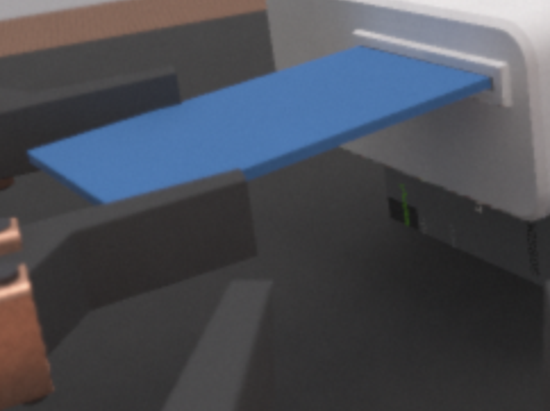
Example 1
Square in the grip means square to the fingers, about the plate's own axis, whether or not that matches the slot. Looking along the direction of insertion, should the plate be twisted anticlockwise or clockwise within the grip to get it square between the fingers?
clockwise
